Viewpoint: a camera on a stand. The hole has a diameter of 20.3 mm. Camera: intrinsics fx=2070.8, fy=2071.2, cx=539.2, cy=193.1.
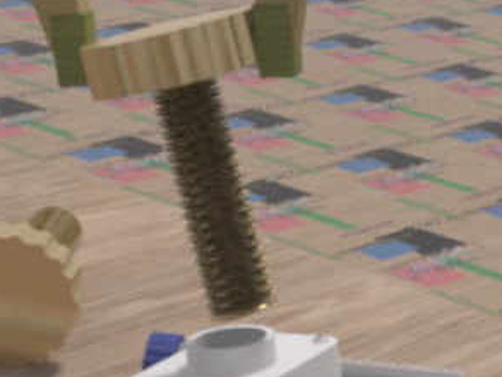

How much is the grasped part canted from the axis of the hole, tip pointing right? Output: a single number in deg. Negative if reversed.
8
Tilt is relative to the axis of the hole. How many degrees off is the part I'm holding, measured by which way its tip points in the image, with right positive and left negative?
8°
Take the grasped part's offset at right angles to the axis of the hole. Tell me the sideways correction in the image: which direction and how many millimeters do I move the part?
Left, 4.6 mm
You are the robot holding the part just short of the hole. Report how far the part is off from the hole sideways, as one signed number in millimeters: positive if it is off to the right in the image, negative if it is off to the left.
+4.6 mm
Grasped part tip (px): (244, 310)
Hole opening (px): (229, 337)
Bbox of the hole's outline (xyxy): [192, 326, 266, 348]
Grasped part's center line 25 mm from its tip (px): (220, 222)
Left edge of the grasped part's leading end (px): (211, 319)
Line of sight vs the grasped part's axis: 79 degrees
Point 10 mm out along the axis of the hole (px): (225, 302)
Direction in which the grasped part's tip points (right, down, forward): [0.23, 0.96, 0.18]
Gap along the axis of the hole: 7.3 mm
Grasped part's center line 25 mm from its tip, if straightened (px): (233, 221)
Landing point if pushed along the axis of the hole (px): (246, 336)
